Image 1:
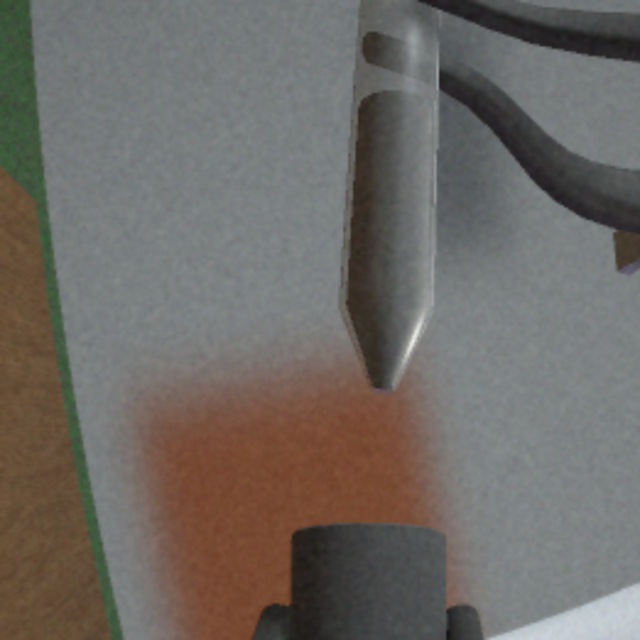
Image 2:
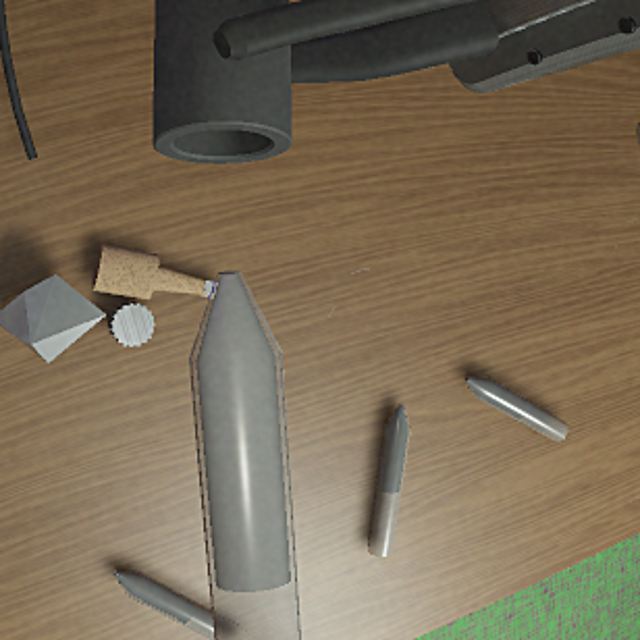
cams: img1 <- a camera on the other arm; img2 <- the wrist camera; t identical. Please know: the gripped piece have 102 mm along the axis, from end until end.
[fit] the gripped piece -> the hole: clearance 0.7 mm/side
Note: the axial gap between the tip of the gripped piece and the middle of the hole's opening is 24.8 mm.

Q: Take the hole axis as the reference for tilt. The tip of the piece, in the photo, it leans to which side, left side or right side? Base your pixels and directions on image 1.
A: left

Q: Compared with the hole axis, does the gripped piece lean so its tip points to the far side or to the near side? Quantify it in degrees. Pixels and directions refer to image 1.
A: Far side, 3 degrees

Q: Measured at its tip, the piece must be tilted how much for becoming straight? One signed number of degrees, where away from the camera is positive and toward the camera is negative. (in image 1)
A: -3°

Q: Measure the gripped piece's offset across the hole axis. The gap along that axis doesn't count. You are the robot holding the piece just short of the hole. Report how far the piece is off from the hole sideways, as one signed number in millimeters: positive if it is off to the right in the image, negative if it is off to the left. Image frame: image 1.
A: +2.1 mm

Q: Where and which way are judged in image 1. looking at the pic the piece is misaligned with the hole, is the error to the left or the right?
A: to the right

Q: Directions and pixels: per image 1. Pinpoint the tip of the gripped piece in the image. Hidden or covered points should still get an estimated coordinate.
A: [382, 391]

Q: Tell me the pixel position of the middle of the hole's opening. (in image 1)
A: [368, 534]

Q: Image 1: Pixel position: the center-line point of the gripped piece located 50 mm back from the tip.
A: [393, 139]

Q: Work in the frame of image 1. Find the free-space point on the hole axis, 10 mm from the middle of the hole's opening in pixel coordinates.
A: [369, 475]

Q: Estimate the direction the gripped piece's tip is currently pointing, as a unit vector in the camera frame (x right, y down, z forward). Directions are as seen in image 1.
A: [-0.03, 0.99, -0.17]

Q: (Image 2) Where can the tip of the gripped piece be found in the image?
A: [229, 272]

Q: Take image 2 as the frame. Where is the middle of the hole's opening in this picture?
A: [222, 145]

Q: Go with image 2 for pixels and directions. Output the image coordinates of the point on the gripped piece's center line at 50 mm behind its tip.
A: [250, 545]

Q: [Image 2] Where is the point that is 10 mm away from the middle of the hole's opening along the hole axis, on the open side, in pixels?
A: [222, 196]

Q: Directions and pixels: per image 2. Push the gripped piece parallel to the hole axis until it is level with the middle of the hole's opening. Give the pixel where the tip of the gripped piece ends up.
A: [228, 142]

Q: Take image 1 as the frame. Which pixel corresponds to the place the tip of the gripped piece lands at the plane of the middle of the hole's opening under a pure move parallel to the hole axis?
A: [381, 534]

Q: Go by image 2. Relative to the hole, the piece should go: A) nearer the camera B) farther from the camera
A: B

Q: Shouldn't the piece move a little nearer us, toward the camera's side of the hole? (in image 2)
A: No

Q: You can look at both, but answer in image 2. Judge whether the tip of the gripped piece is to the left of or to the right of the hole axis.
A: Right

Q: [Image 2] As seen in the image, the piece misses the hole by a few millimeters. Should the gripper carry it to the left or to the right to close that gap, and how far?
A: To the left, 1.0 mm

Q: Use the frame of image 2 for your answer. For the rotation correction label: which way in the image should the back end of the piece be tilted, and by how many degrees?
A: Left, 4°

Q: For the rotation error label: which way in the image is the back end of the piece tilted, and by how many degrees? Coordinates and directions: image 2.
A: Right, 4°
